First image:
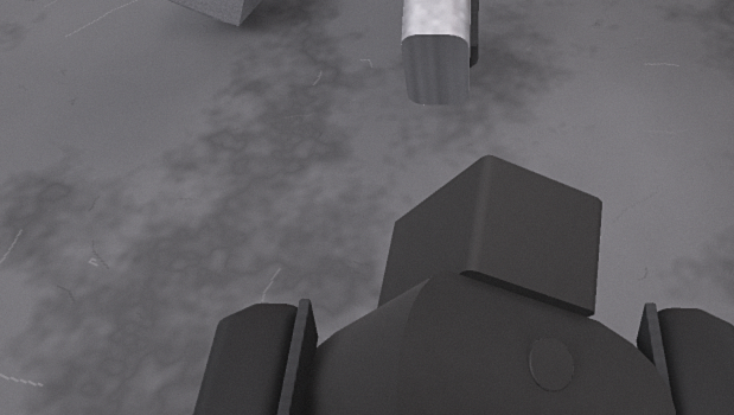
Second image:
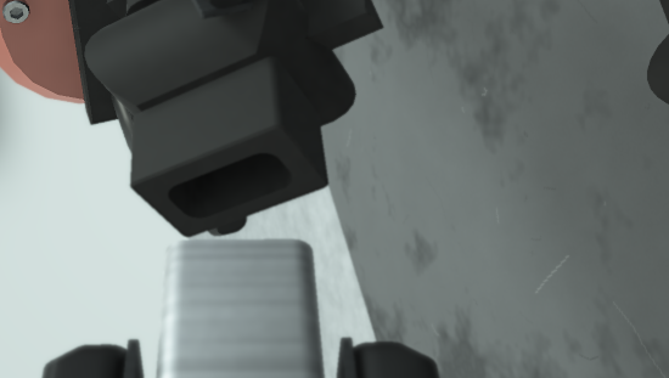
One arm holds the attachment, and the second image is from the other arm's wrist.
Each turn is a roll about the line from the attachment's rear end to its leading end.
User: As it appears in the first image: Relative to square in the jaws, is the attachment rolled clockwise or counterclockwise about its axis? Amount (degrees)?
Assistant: clockwise, 29.2 deg
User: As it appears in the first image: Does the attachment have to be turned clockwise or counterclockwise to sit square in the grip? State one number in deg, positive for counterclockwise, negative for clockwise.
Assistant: 29.2
